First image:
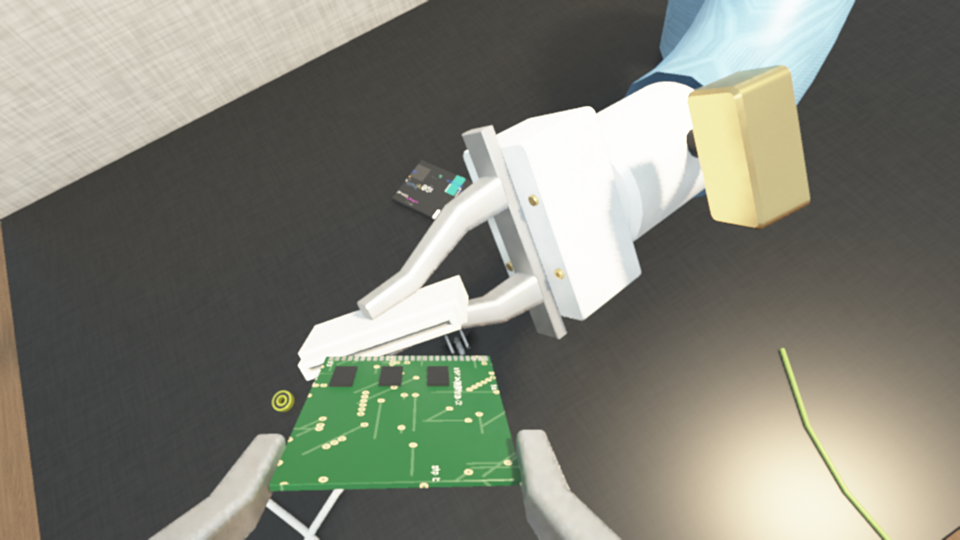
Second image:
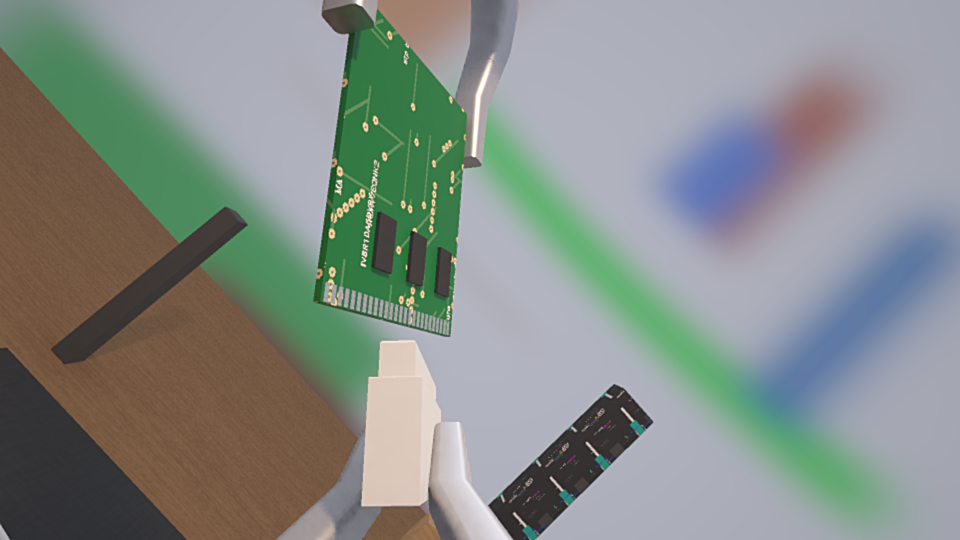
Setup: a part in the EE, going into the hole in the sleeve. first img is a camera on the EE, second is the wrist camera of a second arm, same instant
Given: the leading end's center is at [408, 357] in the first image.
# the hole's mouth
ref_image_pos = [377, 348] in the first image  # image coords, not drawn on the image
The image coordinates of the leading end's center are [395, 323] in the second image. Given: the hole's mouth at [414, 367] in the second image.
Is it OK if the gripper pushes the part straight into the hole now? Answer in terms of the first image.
No. Tilt the part's rear end 3° to the left and 8° further from the camera, pivoting on its leading end. Turn it 24° anticlockwise, as seen from its rear end. Move the part 11 mm to the left and 4 mm further from the camera. Then guide it straight in.
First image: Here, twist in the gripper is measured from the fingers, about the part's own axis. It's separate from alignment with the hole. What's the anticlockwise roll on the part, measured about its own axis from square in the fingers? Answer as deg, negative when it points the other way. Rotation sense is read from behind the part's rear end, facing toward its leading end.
-2
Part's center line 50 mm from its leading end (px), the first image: [402, 443]
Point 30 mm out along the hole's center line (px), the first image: [359, 399]
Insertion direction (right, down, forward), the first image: [0.00, -0.37, 0.93]
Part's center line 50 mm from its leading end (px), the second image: [415, 120]
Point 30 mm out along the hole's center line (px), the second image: [417, 251]
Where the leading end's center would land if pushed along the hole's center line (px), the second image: [393, 358]
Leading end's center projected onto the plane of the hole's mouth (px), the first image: [411, 345]
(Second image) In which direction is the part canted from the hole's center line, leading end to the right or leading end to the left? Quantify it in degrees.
Left, 3°
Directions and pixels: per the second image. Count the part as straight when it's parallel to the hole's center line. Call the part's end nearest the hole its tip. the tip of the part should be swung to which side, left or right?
right
